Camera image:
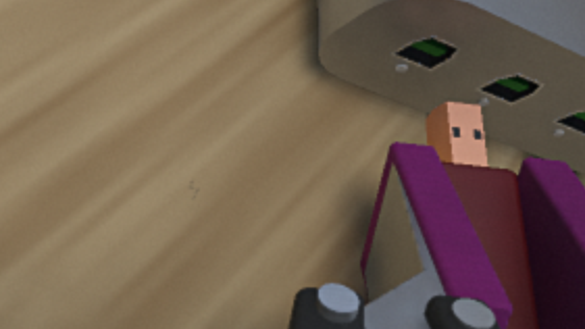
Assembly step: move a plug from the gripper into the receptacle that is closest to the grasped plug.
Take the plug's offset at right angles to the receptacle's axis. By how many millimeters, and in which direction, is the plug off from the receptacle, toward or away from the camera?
5.4 mm away from the camera
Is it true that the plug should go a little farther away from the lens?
No
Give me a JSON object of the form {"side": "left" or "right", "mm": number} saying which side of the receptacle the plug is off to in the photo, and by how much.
{"side": "right", "mm": 3.4}
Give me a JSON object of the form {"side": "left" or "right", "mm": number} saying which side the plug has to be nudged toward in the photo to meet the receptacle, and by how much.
{"side": "left", "mm": 3.4}
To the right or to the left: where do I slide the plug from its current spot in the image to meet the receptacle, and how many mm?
To the left, 3.4 mm
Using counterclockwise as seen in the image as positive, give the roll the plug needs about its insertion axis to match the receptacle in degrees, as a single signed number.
-25
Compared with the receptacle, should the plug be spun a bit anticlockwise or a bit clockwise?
clockwise
